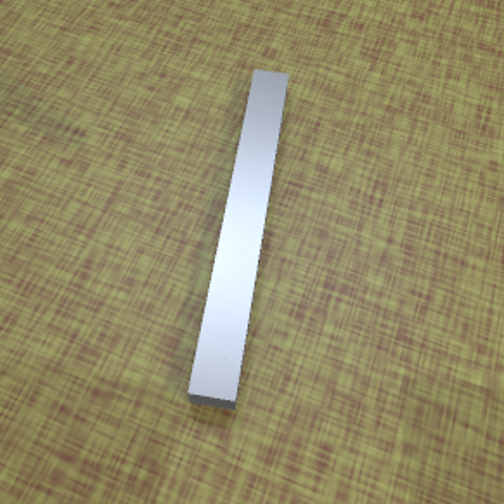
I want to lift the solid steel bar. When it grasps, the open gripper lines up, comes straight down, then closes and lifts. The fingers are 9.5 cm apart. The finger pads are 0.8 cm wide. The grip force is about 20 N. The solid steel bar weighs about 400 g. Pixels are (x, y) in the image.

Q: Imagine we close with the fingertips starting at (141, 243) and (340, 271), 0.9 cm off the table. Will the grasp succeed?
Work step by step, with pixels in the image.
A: Way in: clear.
The fingers overlap it by 0.5 cm from their tips.
Width at the pads: 1.9 cm
Once gripped, the pads press on it head-on.
Weight: about 400 g
Center of mass: (246, 215), 2.4 cm horizontally from the middle of where it's gripped
The pads can hold that.
Answer: Yes
